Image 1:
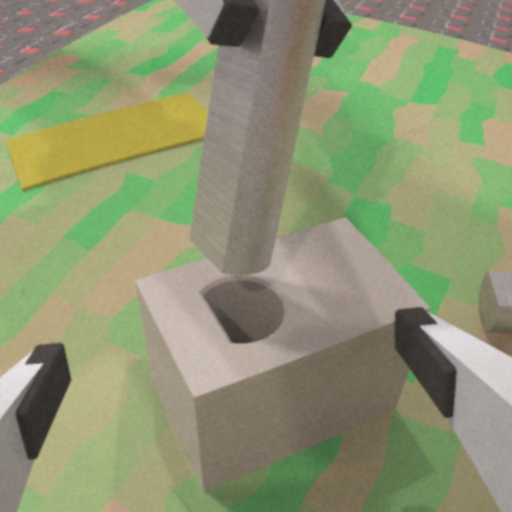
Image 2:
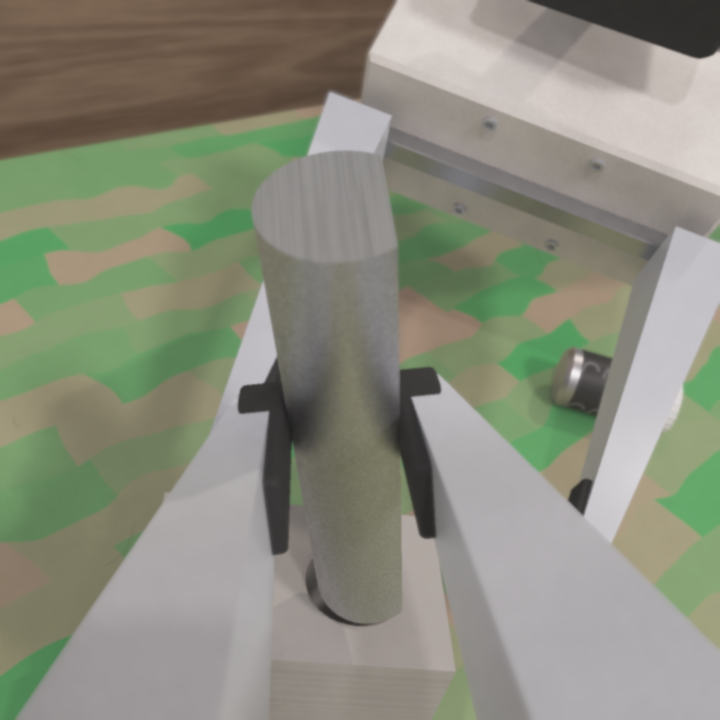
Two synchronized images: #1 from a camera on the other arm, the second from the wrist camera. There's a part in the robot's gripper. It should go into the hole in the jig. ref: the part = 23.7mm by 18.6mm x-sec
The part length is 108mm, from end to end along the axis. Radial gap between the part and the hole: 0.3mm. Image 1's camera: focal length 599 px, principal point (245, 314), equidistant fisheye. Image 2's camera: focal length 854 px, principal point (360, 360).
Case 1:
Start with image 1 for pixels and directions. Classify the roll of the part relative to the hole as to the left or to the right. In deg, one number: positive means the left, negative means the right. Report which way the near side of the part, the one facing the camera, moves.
-3.1
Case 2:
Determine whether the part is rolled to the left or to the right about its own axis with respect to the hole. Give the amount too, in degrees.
3.1 degrees right
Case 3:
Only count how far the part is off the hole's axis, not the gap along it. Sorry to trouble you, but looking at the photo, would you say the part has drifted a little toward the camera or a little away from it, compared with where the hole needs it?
away
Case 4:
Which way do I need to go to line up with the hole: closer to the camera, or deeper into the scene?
Closer to the camera.
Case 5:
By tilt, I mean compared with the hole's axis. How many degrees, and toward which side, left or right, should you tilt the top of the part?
9.3 degrees, left
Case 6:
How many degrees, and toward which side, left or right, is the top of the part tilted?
9.3 degrees, right
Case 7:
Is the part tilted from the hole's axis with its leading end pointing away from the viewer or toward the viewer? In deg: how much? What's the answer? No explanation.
14.8 degrees toward
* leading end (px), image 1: (227, 253)
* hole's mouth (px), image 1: (240, 307)
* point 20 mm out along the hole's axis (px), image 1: (240, 251)
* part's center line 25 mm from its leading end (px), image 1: (242, 164)
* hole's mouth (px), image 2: (354, 580)
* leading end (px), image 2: (368, 574)
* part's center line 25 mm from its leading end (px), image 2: (363, 519)
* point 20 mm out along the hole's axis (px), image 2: (371, 529)
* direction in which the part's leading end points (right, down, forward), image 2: [0.04, 0.65, 0.76]
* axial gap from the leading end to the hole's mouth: 13.4 mm
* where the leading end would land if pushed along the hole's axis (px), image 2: (356, 608)
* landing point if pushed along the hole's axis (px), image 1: (227, 289)
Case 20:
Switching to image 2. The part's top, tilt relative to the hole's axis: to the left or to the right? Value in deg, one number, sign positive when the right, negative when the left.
-10.8
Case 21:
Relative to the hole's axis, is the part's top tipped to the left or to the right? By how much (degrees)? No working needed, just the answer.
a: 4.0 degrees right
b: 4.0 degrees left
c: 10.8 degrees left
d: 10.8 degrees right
c
